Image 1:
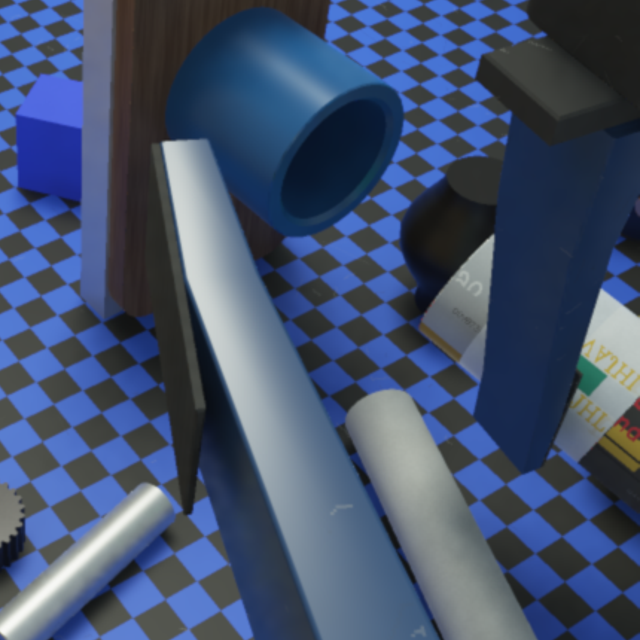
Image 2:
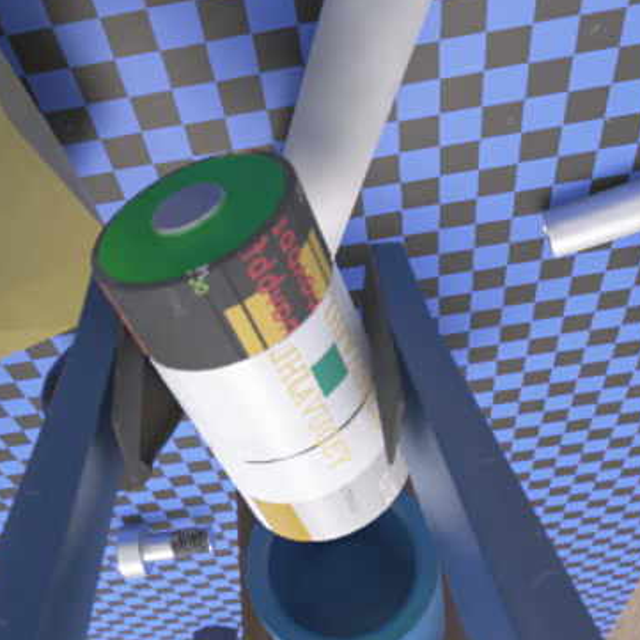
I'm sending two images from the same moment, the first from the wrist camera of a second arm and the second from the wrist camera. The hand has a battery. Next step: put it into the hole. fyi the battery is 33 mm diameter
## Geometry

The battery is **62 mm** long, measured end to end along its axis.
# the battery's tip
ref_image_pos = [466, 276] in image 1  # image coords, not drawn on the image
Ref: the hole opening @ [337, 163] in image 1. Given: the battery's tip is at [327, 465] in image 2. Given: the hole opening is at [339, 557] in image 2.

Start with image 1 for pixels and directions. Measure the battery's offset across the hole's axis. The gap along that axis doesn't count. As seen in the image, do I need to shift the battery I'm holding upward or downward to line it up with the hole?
upward
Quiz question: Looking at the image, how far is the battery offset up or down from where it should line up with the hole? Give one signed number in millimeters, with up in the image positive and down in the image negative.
-3.0 mm
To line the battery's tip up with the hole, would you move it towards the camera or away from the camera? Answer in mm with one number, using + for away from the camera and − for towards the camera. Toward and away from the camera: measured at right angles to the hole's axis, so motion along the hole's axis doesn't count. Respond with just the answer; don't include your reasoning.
2.8
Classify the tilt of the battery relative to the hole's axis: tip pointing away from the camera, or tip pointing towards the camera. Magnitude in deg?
16° towards
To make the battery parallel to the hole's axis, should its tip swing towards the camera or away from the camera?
away
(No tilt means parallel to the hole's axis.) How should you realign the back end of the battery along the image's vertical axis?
Tilt it up
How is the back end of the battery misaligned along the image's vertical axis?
Tilted down
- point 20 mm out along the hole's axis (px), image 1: [394, 205]
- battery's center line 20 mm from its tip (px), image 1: [536, 332]
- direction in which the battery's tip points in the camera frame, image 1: [-0.68, -0.63, 0.38]
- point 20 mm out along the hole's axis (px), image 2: [327, 524]
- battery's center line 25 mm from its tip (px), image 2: [280, 377]
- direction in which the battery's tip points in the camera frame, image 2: [0.37, 0.72, 0.58]
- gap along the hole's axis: 47.3 mm
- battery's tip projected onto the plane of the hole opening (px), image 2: [356, 555]
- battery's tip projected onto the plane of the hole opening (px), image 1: [325, 169]
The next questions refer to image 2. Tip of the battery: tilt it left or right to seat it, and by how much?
Left by 7°
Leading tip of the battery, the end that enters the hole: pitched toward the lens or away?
Toward the lens
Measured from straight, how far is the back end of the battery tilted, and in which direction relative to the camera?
14°, away from the camera
